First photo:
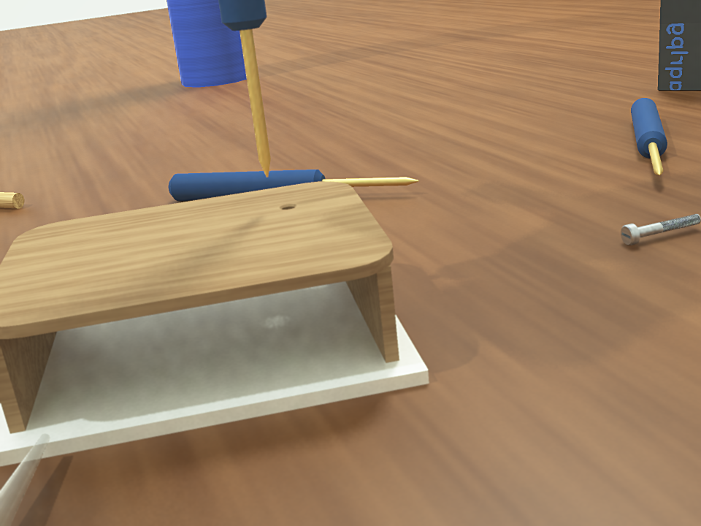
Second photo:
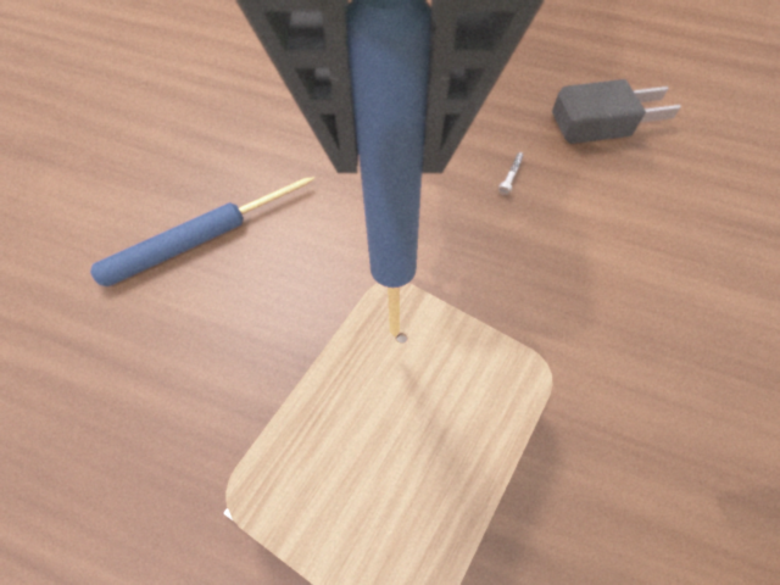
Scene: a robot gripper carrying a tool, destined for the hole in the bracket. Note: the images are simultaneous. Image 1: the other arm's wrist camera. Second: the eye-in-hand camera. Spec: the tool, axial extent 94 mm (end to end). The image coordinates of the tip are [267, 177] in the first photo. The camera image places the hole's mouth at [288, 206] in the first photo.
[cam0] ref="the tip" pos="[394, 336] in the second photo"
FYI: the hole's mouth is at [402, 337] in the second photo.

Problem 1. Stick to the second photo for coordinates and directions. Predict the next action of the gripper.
Move the tool 2 mm to the right and 3 mm further from the camera. Then push it straight in.
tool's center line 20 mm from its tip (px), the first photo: [255, 93]
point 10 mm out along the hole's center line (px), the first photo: [282, 166]
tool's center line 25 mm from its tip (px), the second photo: [393, 293]
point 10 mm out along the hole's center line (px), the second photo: [402, 323]
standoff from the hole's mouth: 8 mm
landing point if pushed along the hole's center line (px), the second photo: [394, 346]
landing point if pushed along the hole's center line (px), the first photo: [272, 208]
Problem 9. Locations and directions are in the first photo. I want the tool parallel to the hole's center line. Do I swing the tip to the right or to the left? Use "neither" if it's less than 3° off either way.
neither
